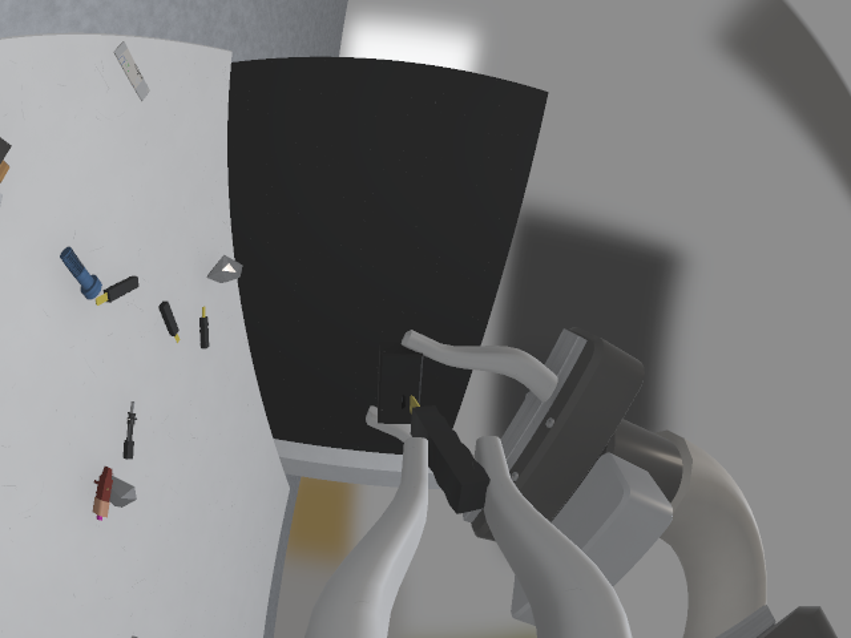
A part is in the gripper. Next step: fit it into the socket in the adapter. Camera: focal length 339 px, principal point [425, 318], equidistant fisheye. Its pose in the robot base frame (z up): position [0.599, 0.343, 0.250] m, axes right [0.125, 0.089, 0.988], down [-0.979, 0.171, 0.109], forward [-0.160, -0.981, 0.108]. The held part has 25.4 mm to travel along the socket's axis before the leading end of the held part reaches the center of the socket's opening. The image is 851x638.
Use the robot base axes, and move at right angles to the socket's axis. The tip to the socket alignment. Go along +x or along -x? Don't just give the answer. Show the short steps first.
Move right ≈ -3.2 mm, along [0.31, -0.06, 0.95]
Move farther from the camera ≈ 10.8 mm, along [-0.95, -0.02, 0.31]
x: -3.2 × 0.31 + 10.8 × -0.95 = -11.3 mm
Answer: -x

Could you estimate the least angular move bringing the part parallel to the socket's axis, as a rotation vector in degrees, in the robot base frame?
[-10, 0, -2]

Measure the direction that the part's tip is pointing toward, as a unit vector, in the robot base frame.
[0.03, -0.97, -0.23]

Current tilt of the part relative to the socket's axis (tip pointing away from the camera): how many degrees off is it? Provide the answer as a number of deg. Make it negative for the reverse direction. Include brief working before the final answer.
If it were straight, the part would be seen about 25° from end-on
It's seen about 31° from end-on
Its rear end leans 31 - 25 = 6° farther from the camera, so its tip points closer to the camera
Answer: -6

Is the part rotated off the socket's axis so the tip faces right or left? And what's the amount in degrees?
left, 9°

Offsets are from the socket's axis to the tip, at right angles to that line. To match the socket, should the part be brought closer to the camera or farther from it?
Farther

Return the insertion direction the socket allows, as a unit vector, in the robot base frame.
[0.00, -1.00, -0.06]

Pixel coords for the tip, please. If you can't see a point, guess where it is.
[411, 402]

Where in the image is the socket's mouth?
[403, 402]

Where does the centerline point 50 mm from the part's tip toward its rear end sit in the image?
[463, 483]

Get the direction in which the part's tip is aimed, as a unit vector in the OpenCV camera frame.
[-0.31, -0.22, 0.92]

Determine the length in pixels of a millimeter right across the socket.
2.1

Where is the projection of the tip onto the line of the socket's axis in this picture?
[409, 427]

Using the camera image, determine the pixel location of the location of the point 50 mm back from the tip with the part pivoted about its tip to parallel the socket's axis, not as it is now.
[433, 480]

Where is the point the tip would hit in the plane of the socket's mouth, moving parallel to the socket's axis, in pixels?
[405, 379]
